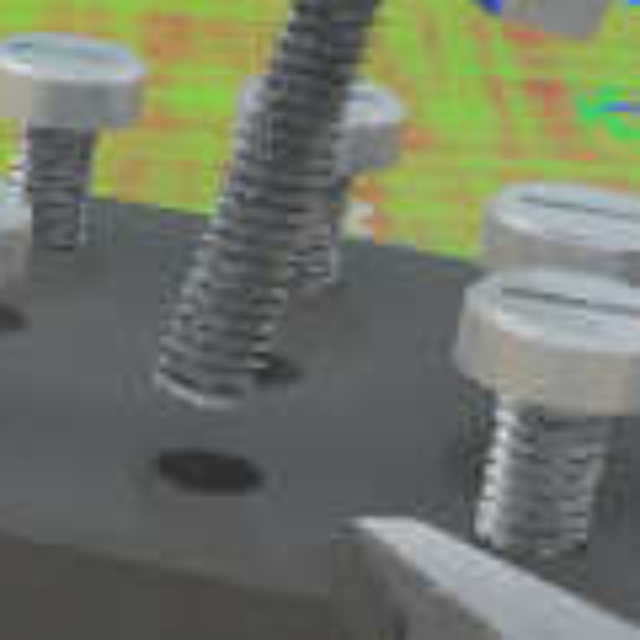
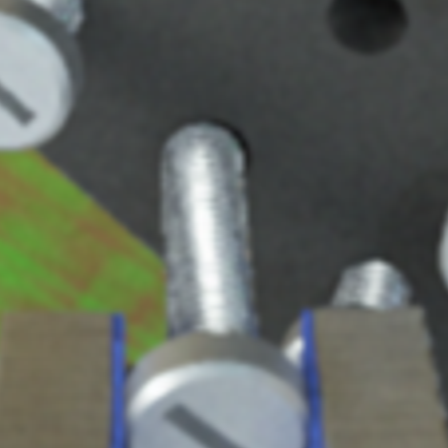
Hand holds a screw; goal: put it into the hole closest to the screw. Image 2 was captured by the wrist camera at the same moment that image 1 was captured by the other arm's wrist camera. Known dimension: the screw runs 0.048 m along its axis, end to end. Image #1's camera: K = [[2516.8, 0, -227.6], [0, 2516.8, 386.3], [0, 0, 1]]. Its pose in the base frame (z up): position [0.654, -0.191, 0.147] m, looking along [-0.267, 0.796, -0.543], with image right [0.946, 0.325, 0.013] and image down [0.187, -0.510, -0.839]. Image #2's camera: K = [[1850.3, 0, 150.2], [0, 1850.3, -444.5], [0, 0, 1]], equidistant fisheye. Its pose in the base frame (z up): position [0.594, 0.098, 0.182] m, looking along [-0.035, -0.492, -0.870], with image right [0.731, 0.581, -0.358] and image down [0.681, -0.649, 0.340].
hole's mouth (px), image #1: x=209, y=471
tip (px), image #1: x=199, y=394
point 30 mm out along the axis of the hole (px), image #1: x=268, y=90
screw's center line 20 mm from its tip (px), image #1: x=286, y=145
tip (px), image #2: x=202, y=155
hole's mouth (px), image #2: x=212, y=153
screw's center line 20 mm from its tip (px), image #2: x=207, y=259
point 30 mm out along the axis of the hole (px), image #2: x=143, y=314
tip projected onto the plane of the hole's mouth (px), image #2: x=212, y=131
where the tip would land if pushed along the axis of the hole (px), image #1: x=190, y=456
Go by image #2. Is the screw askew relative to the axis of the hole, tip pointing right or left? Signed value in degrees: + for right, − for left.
-13
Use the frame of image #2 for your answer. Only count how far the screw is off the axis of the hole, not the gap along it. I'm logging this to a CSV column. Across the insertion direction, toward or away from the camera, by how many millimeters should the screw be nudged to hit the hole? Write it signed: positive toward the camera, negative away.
-3
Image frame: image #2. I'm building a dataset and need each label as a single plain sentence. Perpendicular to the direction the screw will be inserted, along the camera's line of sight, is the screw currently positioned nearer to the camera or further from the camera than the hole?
It is positioned nearer to the camera.
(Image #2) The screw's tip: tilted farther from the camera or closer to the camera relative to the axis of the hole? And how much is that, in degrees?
6 degrees farther
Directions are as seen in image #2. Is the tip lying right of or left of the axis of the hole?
left
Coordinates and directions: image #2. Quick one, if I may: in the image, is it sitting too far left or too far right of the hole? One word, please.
left
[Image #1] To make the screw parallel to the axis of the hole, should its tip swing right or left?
right
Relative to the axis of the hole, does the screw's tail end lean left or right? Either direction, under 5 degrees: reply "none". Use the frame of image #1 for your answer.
right
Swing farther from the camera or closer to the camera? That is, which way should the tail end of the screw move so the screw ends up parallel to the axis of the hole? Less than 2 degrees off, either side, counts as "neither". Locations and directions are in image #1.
closer
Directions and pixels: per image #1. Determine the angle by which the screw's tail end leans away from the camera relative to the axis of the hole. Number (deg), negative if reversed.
+10
